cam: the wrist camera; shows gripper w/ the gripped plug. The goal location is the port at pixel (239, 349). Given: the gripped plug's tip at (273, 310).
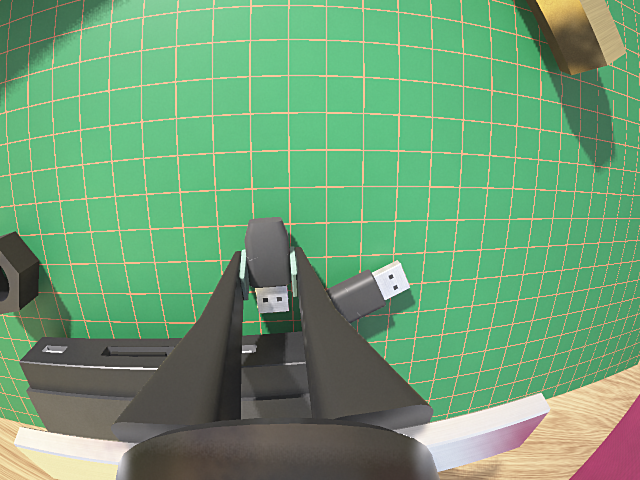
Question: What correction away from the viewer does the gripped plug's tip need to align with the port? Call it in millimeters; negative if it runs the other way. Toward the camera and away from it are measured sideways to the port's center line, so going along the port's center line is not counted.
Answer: -7.0
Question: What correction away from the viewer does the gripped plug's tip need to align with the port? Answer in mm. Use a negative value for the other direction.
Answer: -7.0
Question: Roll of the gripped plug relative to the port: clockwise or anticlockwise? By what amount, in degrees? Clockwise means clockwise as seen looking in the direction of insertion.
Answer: 0 degrees
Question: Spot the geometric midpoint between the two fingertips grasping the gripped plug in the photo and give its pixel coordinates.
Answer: (269, 259)
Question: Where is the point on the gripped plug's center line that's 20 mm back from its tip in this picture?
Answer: (268, 262)
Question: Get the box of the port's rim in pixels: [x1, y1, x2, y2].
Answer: [222, 344, 256, 353]
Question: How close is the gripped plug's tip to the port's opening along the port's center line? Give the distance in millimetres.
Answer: 11.6 mm
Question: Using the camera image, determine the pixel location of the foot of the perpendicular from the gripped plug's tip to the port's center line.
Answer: (235, 323)
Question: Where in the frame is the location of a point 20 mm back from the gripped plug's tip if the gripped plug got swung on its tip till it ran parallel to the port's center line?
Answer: (269, 262)
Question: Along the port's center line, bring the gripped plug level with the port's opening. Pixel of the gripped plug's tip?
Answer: (276, 335)
